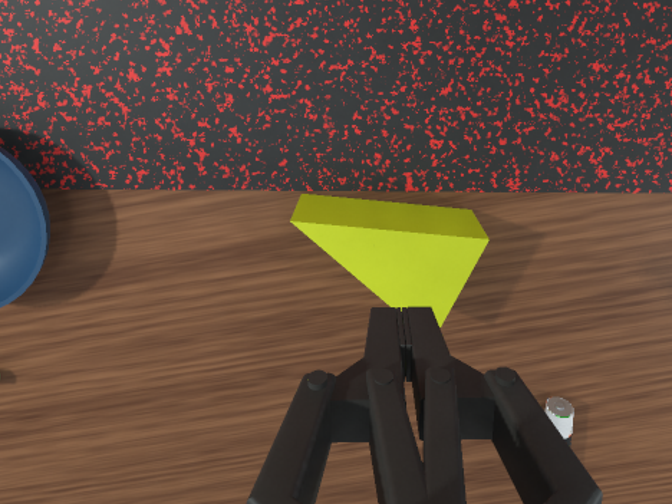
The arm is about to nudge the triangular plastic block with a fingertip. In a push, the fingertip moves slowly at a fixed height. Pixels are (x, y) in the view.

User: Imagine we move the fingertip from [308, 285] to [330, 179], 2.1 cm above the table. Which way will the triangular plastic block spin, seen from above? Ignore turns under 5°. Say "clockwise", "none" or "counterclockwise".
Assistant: clockwise
